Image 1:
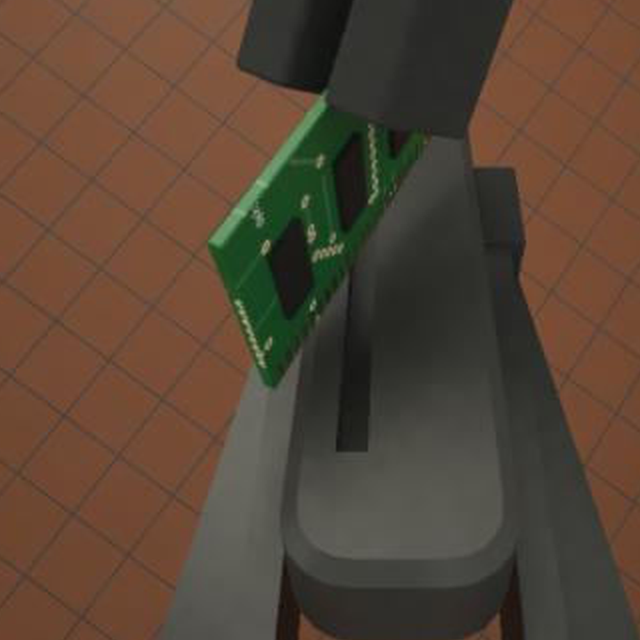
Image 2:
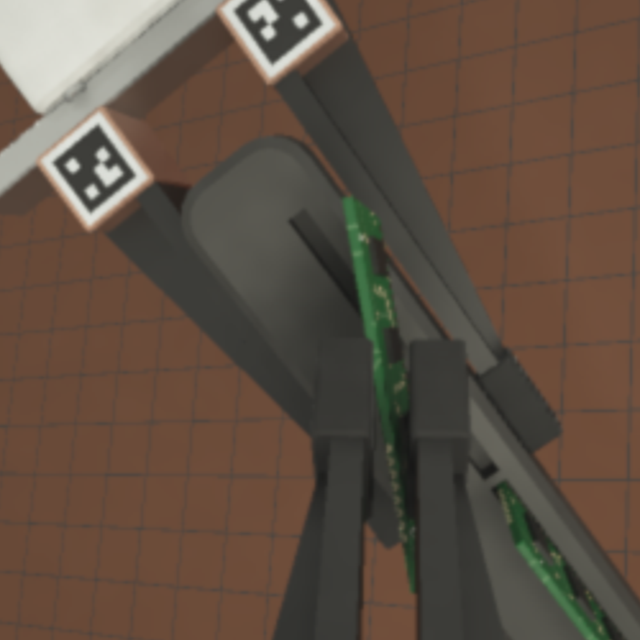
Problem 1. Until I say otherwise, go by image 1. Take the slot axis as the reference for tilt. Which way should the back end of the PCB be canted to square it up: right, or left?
It should be canted right.
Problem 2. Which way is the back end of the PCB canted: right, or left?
It's canted left.
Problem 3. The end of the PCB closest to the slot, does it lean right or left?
It leans right.
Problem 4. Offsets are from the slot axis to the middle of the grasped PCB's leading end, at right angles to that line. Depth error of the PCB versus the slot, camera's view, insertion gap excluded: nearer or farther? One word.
farther
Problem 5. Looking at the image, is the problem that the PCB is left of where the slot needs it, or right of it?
It's right of it.
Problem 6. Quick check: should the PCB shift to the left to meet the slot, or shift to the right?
It should shift to the left.
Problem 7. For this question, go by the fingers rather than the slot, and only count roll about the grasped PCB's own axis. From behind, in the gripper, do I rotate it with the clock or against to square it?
with
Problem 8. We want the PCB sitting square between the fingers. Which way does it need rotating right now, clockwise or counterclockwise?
It needs rotating clockwise, by 10°.
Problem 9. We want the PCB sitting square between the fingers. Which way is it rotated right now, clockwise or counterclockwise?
Right now it's rotated counterclockwise, by 10°.
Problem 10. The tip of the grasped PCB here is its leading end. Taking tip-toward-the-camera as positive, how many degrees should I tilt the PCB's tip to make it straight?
14 degrees
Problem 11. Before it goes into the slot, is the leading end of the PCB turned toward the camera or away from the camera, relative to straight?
away
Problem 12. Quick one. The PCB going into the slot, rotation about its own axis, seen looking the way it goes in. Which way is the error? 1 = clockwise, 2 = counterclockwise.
1
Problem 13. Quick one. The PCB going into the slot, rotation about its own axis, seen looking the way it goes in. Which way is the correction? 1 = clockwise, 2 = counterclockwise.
2
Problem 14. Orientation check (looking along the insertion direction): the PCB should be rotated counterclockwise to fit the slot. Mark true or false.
True
